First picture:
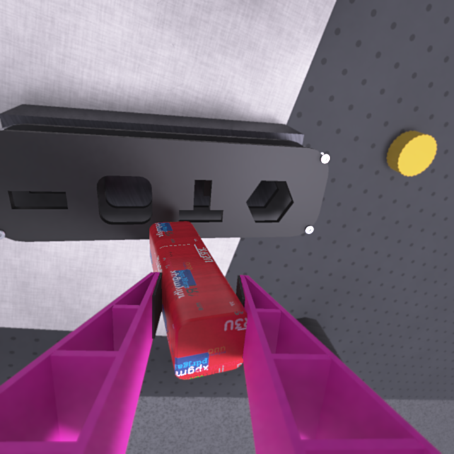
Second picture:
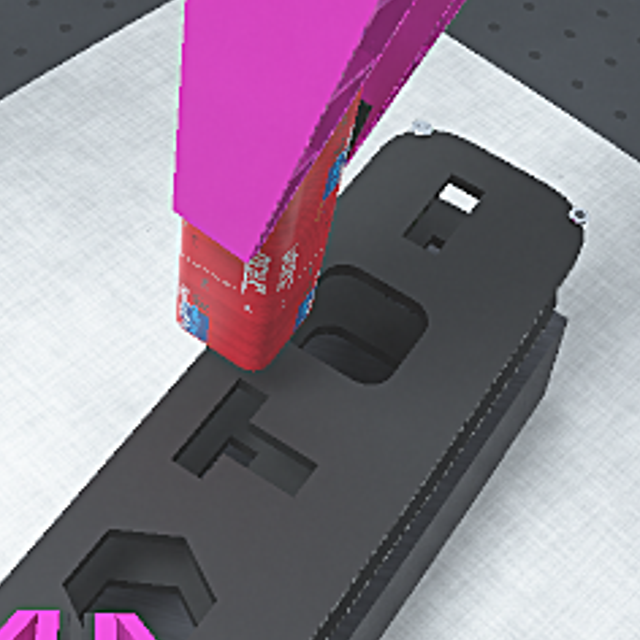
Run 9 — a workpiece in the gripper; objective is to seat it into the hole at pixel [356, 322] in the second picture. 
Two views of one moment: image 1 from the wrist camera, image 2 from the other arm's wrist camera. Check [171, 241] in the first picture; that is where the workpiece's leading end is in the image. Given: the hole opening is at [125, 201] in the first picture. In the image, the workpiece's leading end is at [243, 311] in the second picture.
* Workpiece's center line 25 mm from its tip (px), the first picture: [180, 263]
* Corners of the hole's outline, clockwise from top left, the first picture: [95, 175], [151, 176], [152, 224], [100, 224]
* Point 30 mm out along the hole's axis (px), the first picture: [120, 223]
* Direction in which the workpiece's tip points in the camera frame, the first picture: [-0.32, -0.37, 0.87]
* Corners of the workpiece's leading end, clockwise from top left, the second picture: [230, 250], [314, 303], [256, 375], [171, 320]
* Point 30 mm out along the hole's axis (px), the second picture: [377, 243]
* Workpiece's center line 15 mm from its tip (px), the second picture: [248, 276]
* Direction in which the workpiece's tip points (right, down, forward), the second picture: [-0.05, 0.44, 0.90]
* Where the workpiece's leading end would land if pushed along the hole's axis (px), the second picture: [237, 354]
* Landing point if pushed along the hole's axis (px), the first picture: [170, 228]
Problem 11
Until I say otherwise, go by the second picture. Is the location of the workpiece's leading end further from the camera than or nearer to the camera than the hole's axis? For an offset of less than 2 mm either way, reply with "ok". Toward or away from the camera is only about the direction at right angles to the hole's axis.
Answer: Nearer
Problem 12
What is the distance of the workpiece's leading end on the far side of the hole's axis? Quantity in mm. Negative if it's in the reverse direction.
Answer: -16
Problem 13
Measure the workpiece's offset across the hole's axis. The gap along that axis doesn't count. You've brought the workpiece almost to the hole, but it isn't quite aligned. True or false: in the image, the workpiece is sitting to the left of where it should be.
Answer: True
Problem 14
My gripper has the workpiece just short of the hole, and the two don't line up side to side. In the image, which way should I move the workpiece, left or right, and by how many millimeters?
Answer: Right, 25 mm
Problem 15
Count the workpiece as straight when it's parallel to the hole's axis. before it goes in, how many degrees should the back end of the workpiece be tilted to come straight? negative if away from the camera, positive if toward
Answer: -6°
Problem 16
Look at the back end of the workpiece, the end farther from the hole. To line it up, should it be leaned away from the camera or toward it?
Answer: Away
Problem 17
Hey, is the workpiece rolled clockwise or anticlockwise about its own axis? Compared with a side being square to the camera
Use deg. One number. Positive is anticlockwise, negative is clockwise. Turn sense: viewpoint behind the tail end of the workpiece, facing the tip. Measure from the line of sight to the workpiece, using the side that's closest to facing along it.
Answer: -27
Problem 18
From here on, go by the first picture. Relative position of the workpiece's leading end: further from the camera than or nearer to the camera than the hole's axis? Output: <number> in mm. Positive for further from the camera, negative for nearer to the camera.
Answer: 16
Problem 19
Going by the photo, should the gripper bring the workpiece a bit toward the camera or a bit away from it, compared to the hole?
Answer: A bit toward the camera, 16 mm.
